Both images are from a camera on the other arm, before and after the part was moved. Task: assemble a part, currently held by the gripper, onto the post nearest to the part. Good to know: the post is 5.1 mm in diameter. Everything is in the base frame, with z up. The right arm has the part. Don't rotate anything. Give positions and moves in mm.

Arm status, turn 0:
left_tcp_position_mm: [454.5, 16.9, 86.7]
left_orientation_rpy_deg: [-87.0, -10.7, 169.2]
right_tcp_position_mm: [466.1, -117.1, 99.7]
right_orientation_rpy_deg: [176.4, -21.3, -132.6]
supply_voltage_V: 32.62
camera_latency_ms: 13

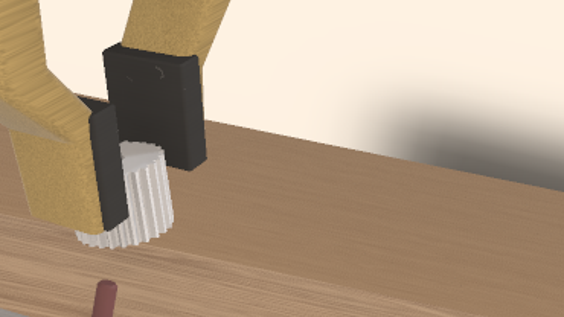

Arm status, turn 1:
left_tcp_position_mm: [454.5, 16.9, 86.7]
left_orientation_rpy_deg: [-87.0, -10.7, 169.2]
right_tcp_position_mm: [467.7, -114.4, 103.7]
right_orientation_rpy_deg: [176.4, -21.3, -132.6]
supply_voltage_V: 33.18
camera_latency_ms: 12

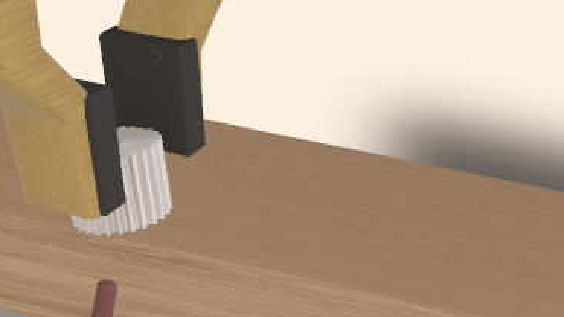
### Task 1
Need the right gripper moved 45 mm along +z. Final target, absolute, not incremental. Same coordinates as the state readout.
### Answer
[467.7, -114.4, 148.7]
